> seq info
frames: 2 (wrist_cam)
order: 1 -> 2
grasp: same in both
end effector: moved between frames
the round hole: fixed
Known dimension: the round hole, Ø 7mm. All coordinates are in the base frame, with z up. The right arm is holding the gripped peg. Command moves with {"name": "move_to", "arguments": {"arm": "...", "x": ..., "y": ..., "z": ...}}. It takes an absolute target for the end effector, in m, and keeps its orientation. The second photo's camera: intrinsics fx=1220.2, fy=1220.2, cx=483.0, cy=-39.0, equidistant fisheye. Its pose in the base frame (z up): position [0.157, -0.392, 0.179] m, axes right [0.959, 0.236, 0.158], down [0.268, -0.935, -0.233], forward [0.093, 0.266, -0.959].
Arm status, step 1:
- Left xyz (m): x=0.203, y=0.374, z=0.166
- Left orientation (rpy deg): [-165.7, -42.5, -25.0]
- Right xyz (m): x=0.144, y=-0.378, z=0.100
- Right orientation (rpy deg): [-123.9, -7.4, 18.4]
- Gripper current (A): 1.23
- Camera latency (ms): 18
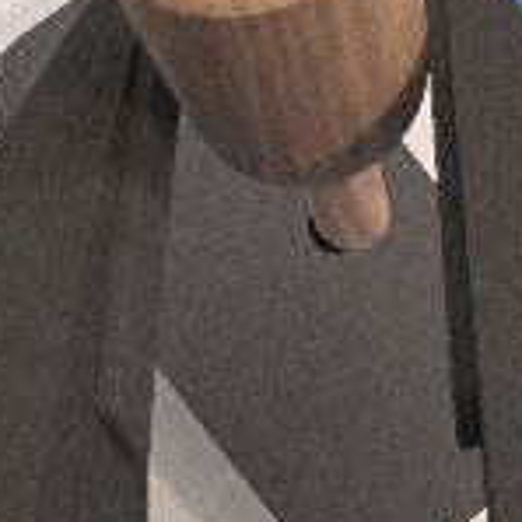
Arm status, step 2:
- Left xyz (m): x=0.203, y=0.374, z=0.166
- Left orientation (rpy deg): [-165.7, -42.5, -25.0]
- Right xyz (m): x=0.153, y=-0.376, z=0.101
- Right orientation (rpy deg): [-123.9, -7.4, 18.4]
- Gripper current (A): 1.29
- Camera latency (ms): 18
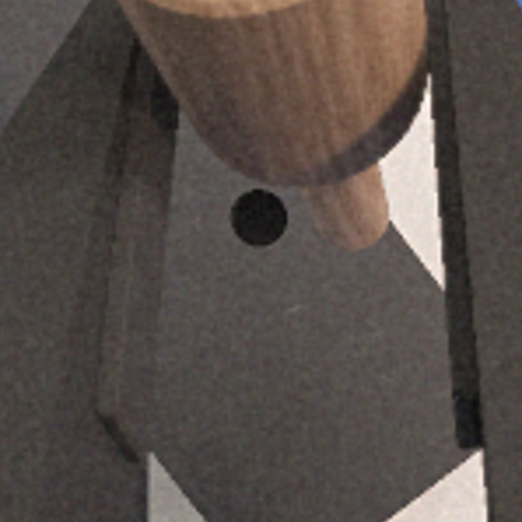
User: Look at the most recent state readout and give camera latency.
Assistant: 18 ms
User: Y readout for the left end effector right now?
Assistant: 0.374
